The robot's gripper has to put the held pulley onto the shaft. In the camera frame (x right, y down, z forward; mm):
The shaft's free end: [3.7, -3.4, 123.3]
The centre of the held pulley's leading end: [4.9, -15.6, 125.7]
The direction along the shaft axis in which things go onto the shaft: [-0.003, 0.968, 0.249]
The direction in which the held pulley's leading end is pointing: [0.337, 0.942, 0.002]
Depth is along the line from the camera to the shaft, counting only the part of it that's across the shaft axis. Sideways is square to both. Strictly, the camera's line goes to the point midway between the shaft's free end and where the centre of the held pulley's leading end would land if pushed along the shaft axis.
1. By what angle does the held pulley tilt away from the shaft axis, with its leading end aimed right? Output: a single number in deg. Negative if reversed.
20
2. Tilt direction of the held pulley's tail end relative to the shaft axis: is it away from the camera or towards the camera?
Away
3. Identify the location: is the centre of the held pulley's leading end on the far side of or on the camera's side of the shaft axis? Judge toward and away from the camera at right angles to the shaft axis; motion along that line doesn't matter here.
Far side
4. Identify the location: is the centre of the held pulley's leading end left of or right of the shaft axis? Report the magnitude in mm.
1.0 mm right
